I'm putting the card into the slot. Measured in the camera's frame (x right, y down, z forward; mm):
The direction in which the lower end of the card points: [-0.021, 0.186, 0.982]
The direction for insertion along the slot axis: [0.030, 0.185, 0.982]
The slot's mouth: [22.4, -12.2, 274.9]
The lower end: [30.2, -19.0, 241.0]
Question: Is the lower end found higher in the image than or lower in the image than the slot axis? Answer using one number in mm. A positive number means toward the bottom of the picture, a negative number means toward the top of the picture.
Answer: 0

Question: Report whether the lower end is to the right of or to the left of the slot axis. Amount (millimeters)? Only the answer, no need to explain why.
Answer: right, 9 mm

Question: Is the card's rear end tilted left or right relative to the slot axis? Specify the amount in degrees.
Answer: right, 2.9°
